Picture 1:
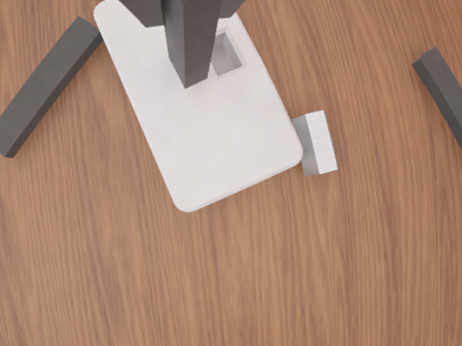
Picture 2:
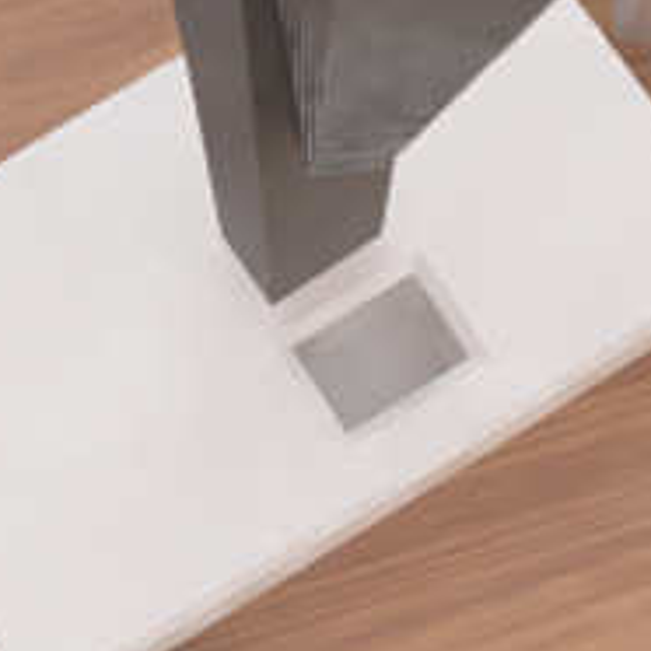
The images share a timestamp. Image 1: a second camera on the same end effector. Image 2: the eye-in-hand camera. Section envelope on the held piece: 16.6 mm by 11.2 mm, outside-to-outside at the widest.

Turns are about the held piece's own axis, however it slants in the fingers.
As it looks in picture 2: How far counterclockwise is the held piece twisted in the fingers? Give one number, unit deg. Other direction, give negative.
18.8

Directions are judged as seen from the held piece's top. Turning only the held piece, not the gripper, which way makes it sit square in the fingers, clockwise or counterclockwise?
clockwise

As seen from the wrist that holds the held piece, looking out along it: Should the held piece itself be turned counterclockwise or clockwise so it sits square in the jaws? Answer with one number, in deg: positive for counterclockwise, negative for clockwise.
-18.8

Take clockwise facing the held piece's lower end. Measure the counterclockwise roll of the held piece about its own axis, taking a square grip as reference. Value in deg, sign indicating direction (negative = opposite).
-18.8
